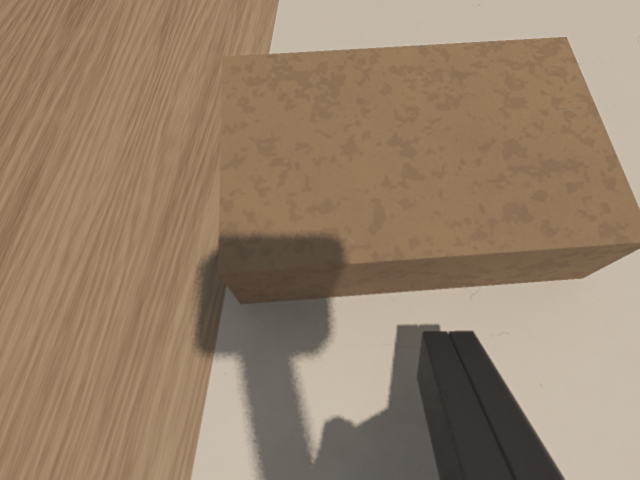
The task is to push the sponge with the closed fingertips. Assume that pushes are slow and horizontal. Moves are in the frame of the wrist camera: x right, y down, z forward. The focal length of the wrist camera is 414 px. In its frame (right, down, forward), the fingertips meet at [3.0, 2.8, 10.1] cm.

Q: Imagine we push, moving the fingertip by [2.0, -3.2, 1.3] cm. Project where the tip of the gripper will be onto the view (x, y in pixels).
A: [502, 227]

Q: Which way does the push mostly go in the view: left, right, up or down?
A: up

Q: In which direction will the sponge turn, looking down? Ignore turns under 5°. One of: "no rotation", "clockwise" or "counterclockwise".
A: counterclockwise

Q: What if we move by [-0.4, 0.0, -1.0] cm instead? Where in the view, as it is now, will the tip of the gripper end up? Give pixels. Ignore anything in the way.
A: [438, 369]
